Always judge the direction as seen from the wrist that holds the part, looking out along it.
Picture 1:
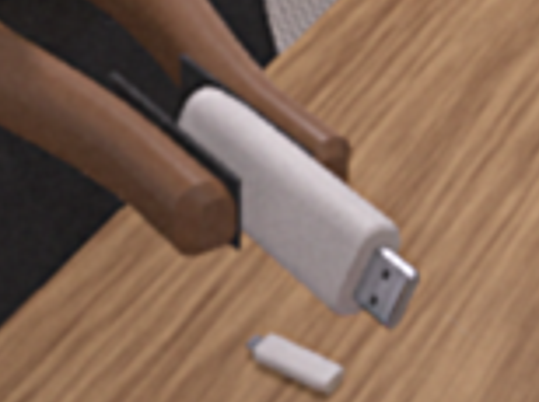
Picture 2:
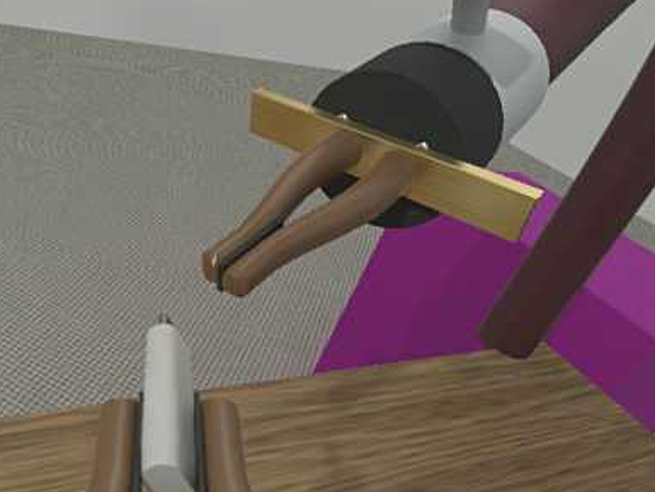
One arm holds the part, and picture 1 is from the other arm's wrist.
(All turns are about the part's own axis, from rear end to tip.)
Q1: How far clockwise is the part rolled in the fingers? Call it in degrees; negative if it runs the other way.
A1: -26
